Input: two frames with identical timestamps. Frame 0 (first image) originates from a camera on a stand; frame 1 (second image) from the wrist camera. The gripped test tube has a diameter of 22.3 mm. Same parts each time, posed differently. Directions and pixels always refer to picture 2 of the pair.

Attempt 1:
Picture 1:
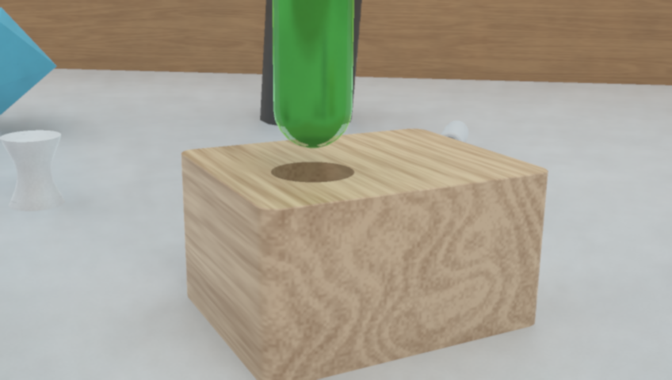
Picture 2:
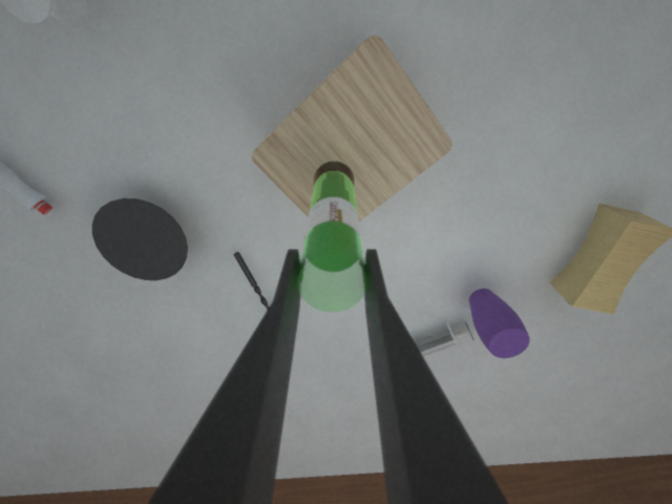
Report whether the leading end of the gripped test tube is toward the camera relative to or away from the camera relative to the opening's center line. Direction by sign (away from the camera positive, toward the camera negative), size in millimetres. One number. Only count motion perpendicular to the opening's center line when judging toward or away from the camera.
0
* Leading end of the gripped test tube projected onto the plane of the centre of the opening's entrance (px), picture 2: (333, 181)
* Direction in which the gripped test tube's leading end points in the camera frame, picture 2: [0.00, -0.49, 0.87]
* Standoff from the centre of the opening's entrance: 7 mm

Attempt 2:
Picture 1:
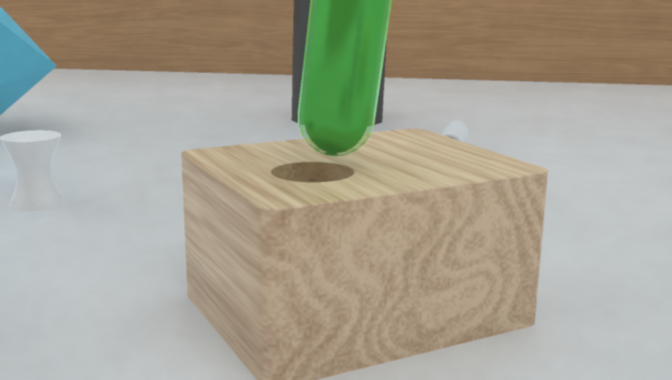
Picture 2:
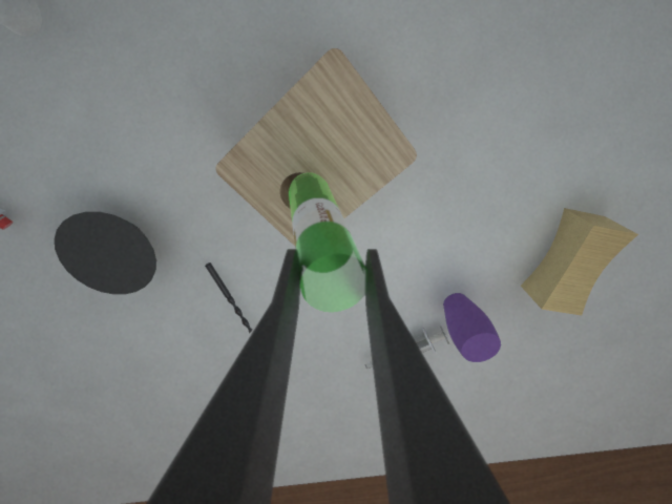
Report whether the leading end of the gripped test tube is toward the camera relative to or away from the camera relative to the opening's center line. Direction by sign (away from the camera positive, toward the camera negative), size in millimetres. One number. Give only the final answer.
-5
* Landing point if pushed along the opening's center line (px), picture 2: (307, 185)
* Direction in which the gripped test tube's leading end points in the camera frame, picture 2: [-0.16, -0.47, 0.87]
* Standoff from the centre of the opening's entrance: 4 mm

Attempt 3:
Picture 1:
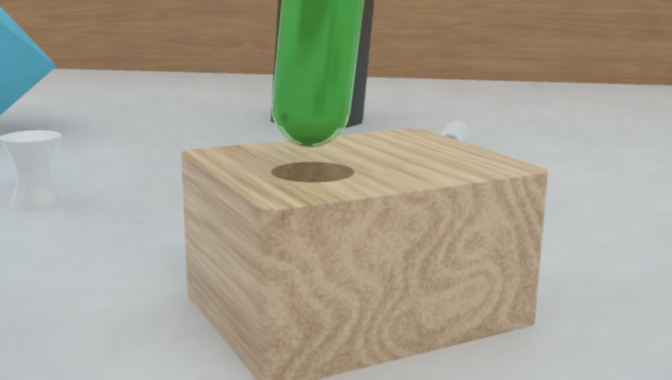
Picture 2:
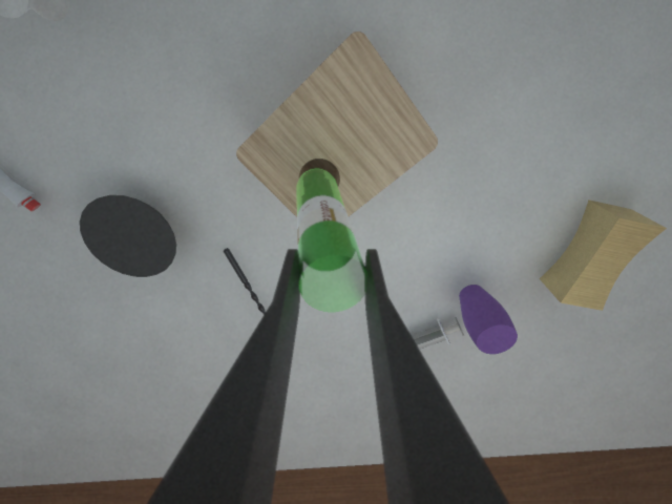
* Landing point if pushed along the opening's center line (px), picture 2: (316, 178)
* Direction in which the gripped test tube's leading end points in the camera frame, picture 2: [-0.11, -0.50, 0.86]
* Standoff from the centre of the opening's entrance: 8 mm

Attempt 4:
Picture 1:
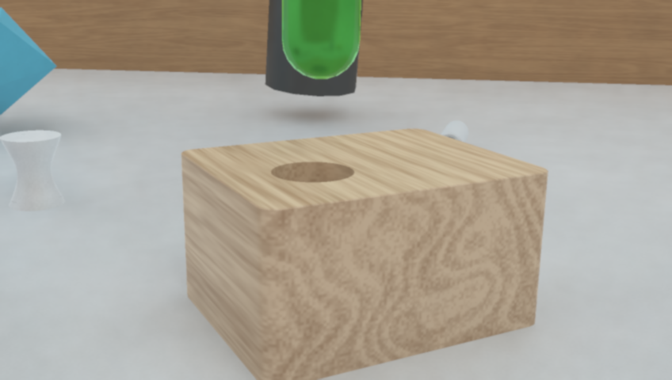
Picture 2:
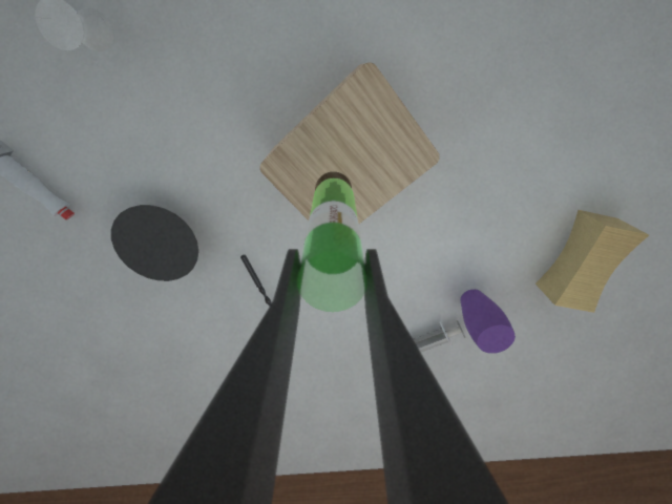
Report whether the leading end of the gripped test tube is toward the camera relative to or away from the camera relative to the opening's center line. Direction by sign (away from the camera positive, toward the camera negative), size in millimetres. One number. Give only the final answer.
-7
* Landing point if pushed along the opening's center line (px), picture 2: (334, 180)
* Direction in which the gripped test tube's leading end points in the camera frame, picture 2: [0.00, -0.44, 0.90]
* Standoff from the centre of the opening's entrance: 26 mm
